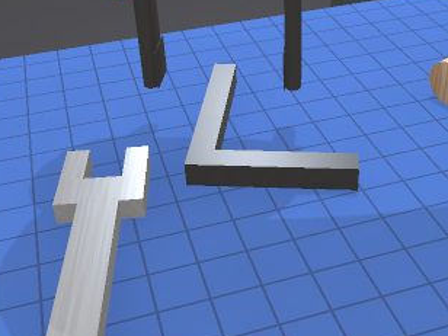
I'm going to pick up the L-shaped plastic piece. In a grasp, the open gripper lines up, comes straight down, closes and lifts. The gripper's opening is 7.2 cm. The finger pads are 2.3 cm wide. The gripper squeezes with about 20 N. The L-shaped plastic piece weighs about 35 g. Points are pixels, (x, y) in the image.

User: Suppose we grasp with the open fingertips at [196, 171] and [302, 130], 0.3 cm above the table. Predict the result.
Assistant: A finger hits the L-shaped plastic piece on the way in.
